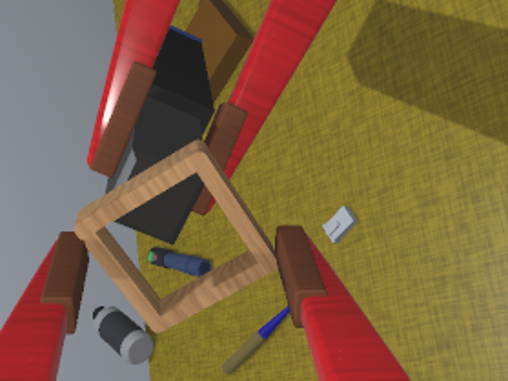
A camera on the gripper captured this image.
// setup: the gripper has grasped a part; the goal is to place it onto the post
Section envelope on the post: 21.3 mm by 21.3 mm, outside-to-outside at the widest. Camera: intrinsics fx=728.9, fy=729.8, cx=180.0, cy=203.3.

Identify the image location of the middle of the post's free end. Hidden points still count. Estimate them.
[153, 201]

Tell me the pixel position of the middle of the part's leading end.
[177, 231]

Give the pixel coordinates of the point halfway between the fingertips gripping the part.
[181, 244]

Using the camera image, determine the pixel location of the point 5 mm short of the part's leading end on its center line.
[177, 240]

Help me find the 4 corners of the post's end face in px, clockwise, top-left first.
[136, 160], [197, 186], [169, 240], [110, 216]

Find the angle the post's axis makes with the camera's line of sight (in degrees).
25 degrees

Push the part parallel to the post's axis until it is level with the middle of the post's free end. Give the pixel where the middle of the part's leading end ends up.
[177, 229]

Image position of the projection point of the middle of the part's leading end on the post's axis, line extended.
[153, 203]

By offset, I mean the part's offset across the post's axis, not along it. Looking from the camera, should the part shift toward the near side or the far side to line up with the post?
Near side

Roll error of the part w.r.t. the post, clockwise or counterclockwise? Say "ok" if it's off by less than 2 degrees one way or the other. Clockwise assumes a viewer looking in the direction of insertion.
Clockwise

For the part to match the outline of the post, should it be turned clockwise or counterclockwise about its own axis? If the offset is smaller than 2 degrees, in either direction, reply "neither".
Counterclockwise

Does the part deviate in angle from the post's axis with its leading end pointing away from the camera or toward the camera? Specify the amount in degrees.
0 degrees

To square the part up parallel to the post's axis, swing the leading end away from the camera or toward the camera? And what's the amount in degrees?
0 degrees

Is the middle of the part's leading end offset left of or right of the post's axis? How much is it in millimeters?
Right, 6 mm

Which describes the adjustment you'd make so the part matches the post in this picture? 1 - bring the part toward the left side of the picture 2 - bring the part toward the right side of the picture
1

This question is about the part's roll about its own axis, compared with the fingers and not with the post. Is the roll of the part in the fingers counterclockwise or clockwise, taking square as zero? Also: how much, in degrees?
Counterclockwise, 31 degrees

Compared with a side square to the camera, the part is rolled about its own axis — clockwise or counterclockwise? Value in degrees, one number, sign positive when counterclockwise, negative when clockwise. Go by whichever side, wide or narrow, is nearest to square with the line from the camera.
31
